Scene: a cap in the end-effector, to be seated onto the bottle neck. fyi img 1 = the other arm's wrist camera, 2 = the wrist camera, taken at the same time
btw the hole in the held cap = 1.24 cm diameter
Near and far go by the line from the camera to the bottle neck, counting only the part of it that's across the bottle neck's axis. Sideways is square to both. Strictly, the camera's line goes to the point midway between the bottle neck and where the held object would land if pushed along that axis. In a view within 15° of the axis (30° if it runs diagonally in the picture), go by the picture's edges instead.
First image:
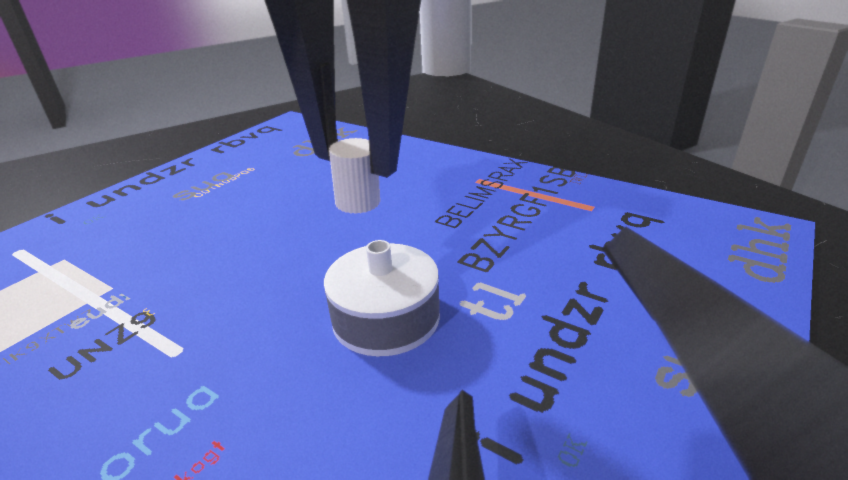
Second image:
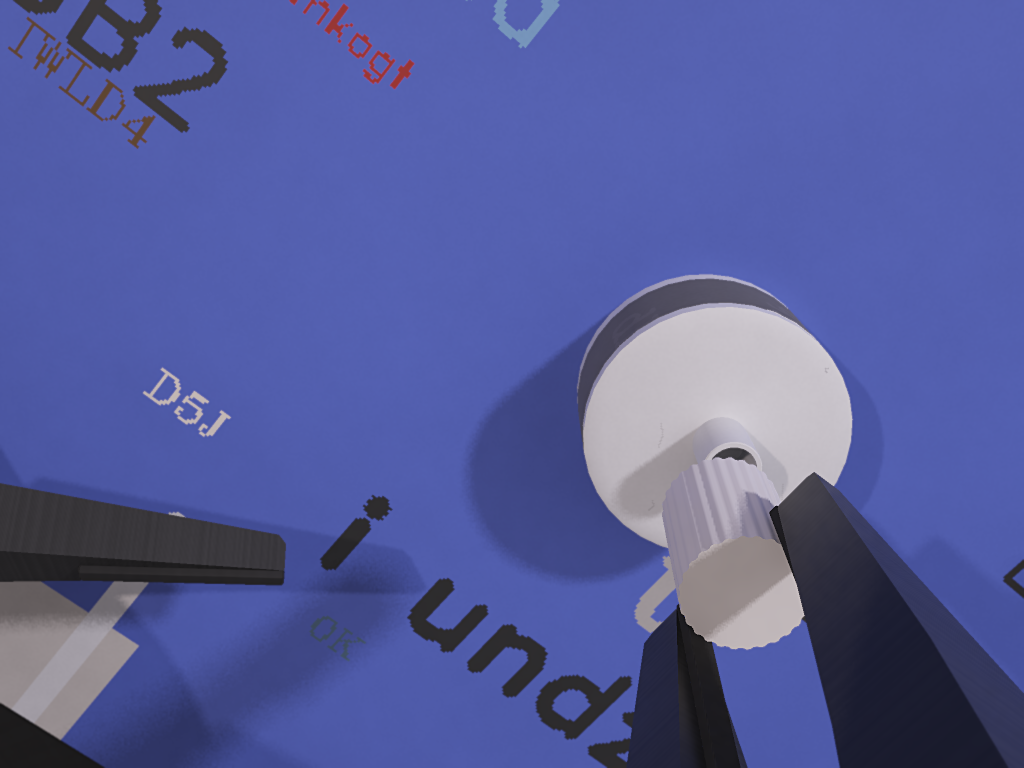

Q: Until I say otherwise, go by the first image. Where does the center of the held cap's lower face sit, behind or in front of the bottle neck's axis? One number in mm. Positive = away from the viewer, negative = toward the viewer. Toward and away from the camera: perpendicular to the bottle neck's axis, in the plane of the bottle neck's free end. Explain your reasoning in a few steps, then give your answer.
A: The first image: leading end at (357, 201), bottle neck at (378, 246)
The second image: leading end at (720, 509), bottle neck at (732, 469)
Let g be the gap along the axis, d the offset away from the first image's camera, and s the offset to the right in the first image
s ≈ -6.2 mm
In the first image it looks 19.0 mm out along the axis: 0.83 g + 0.55 d + 0.01 s = 19.0
In the second image it looks -4.3 mm across the axis (right is positive): 0.92 d - 0.4 s = -4.3
Solving: g = 27.8 mm, d = -7.4 mm
Final answer: -7.4
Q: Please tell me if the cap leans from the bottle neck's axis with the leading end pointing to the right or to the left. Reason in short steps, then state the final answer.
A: Leading end at (357, 201)
20 mm back along its center line: (354, 156)
If it were straight, that would be at (351, 156)
The difference has a component of 2.1 px to the right
At about 2.63 px/mm, that's 2.1 / 2.63 = 0.8 mm
Its tail end leans asin(0.8 / 20) = 2° that way, so its leading end points to the left
Final answer: left
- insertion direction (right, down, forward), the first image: [0.04, 0.83, 0.55]
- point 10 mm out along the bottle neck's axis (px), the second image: (743, 493)
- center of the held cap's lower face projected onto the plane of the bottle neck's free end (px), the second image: (693, 440)
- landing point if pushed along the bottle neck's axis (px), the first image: (365, 257)
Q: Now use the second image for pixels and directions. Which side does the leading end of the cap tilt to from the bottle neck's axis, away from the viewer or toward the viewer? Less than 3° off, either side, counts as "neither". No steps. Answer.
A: neither
